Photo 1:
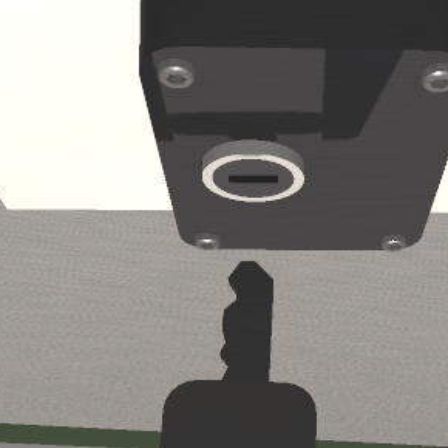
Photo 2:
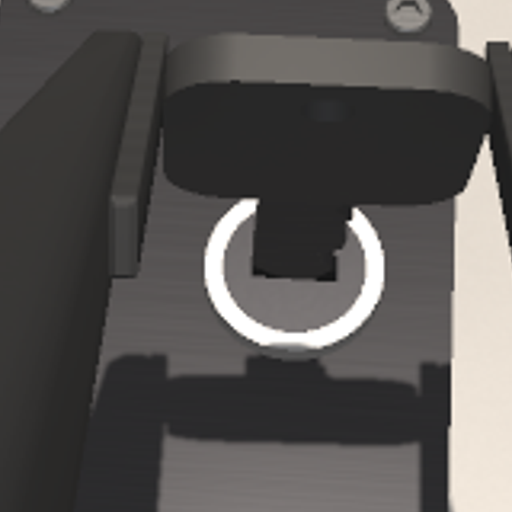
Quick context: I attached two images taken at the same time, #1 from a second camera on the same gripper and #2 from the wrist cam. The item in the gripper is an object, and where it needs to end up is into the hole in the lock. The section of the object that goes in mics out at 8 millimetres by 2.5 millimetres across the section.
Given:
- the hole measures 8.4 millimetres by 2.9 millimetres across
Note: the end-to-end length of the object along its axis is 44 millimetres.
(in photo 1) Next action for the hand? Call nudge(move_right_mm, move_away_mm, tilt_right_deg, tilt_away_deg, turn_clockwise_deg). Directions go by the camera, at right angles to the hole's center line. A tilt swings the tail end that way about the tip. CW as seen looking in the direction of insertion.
nudge(0.7, 8.8, 3, 6, 2)
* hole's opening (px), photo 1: x=253, y=178
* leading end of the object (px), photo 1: x=249, y=265
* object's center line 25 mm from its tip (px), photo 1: x=240, y=412
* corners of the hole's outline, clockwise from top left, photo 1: x=228, y=174, x=277, y=175, x=277, y=183, x=229, y=182
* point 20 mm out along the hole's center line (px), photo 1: x=253, y=290
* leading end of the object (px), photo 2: x=296, y=264
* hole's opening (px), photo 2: x=294, y=266
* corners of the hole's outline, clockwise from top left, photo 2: x=252, y=250, x=338, y=255, x=336, y=282, x=250, y=276
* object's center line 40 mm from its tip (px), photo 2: x=329, y=82
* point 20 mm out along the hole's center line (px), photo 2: x=297, y=170
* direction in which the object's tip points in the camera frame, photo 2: [-0.03, 0.42, 0.91]
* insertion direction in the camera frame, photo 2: [0.01, 0.52, 0.85]
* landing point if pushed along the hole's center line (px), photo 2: x=293, y=351
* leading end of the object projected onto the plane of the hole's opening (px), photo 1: x=248, y=153
